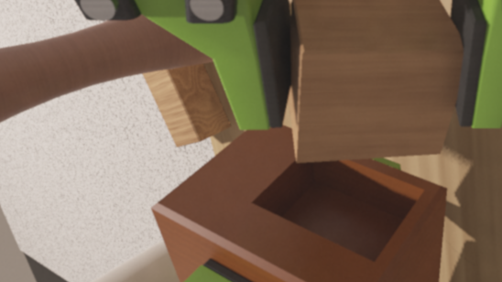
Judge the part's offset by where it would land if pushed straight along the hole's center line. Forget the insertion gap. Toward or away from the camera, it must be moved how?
Toward the camera
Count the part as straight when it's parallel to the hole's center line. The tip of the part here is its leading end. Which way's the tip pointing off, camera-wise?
Away from the camera.
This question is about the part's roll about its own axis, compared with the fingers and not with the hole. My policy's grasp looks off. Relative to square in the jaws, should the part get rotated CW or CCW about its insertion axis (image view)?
CW
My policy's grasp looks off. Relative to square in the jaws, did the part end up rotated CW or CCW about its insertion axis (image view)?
CCW
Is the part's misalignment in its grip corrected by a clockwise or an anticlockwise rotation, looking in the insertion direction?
Clockwise
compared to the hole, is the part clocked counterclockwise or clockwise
counterclockwise
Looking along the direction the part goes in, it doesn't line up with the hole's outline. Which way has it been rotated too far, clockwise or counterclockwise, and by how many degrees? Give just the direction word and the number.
counterclockwise 42
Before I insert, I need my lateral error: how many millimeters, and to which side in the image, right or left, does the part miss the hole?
5.6 mm, right
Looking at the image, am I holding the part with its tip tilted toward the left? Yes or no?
Yes
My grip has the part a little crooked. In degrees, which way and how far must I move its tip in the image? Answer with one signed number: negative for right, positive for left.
-8°
